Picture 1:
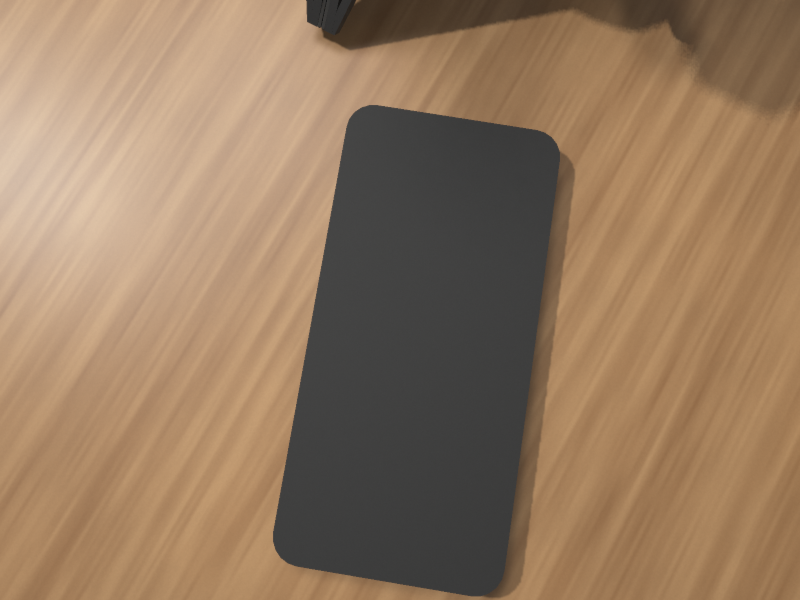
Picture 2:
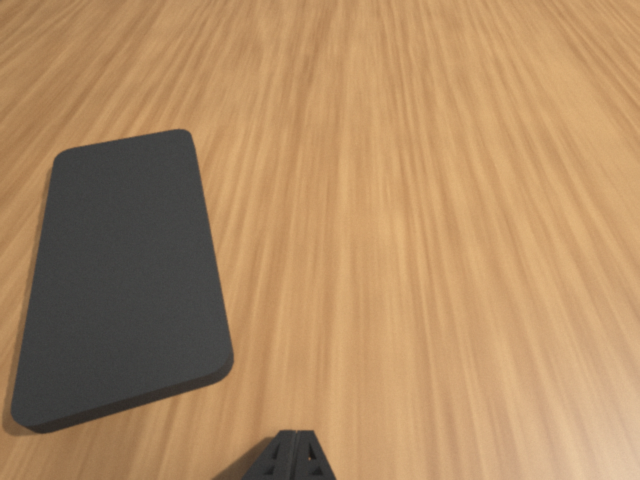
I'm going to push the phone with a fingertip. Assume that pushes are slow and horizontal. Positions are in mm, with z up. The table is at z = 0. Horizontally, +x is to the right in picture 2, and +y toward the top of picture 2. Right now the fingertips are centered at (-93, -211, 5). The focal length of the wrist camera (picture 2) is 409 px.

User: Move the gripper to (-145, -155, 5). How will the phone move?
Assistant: It slides along with almost no turn.
